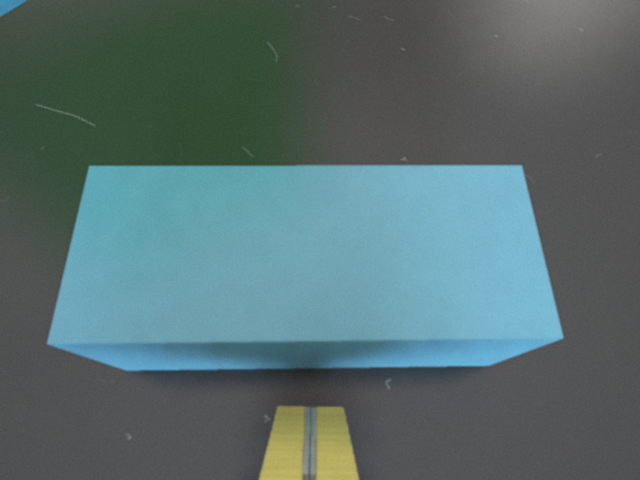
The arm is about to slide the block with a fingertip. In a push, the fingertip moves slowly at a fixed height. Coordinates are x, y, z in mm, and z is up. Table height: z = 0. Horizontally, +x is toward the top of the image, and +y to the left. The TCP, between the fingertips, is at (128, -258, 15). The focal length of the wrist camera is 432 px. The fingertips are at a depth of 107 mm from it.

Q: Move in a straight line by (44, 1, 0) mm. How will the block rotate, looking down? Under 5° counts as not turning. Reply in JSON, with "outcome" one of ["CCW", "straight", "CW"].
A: {"outcome": "straight"}
